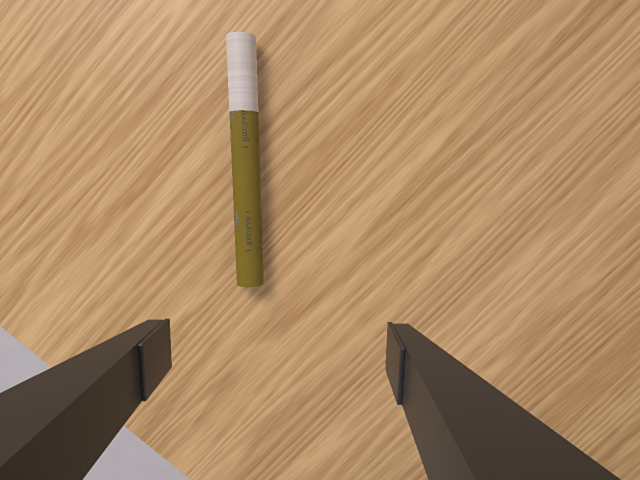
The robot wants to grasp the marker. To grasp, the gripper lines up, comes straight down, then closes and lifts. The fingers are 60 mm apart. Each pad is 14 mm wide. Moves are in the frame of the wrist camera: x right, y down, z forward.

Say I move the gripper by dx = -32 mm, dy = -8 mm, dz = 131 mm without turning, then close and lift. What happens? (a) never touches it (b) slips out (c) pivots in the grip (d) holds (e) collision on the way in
d

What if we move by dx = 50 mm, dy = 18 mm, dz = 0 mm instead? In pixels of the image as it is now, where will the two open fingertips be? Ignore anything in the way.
(351, 408) and (565, 411)
